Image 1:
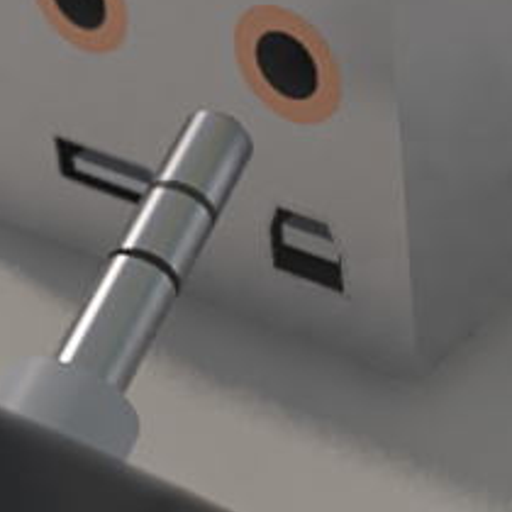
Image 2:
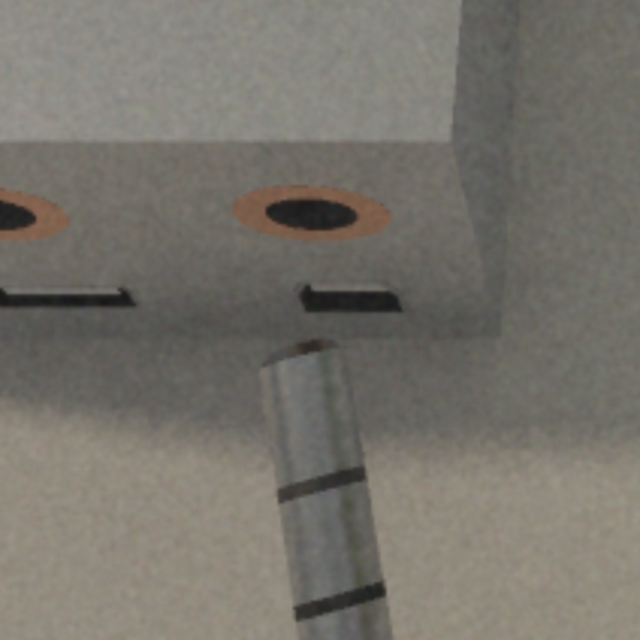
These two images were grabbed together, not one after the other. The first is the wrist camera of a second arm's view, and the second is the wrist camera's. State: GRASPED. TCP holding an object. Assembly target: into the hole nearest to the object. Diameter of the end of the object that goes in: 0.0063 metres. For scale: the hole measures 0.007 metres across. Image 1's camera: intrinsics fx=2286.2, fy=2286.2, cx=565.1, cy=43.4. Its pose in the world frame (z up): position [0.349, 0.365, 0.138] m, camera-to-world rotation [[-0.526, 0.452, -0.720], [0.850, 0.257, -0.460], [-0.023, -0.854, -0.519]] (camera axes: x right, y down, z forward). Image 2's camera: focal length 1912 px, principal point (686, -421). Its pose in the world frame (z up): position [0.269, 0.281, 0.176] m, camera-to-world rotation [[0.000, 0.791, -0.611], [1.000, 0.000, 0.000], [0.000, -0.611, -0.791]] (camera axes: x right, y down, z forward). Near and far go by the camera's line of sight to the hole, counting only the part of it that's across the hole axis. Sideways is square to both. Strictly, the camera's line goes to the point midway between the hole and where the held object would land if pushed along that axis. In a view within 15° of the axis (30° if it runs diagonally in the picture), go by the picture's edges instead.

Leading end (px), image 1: (222, 130)
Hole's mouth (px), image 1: (287, 65)
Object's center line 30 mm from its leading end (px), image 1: (72, 404)
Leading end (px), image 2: (300, 346)
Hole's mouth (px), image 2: (311, 214)
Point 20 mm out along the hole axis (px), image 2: (277, 502)
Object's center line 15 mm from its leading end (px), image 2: (335, 569)
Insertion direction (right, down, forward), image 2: [0.00, -0.79, 0.61]
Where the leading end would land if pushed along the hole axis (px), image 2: (315, 221)
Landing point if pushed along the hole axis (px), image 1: (288, 80)

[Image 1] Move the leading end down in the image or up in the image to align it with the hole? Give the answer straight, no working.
Up

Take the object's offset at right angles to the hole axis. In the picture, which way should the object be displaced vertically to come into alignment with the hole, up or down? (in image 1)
Up

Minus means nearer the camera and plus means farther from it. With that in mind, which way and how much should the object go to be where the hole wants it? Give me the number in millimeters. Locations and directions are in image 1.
-1.1 mm

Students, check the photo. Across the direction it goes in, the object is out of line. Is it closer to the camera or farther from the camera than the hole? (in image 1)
Farther

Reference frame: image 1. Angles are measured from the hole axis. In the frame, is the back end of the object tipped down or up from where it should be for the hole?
down

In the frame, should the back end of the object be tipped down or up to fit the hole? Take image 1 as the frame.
up

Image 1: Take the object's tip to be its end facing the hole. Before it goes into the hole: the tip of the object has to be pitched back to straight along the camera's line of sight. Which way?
Toward the lens

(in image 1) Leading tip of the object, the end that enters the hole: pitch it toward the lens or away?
Toward the lens
